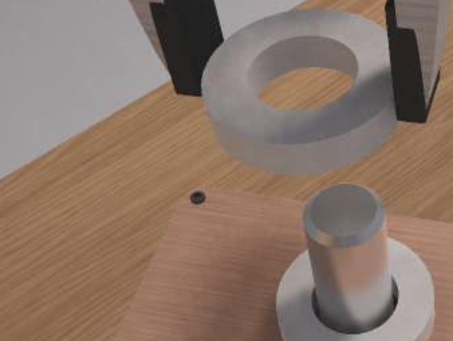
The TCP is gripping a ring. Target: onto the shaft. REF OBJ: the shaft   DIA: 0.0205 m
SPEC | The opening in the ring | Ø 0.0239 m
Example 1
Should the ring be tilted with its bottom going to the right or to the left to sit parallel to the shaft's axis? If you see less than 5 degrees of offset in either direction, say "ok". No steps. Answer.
ok
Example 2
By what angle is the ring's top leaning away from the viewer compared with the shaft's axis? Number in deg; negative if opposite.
2
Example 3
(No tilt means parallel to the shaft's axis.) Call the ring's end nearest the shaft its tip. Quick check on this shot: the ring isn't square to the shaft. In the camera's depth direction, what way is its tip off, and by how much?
Toward the camera, 2°
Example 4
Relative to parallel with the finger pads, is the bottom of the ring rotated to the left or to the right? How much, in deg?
0 degrees
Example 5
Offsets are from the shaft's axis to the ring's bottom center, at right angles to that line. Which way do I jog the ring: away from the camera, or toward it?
toward
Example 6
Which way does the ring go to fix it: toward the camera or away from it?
Toward the camera, 2 mm.
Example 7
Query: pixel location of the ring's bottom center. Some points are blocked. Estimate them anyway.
[308, 103]
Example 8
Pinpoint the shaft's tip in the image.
[343, 209]
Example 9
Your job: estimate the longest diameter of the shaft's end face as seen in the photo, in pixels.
67
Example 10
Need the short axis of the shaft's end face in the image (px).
52
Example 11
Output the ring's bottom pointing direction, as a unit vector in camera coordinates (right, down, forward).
[0.04, 0.71, 0.71]
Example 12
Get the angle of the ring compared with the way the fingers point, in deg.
0
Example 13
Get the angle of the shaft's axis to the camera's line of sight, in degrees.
39
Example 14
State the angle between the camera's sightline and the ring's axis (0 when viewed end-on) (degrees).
47
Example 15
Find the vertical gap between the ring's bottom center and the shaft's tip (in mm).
36
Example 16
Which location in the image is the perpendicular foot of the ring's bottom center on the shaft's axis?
[329, 106]
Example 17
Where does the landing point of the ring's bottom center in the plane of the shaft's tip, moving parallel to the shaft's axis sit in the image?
[324, 205]
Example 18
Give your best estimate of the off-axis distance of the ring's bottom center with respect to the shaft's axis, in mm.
5
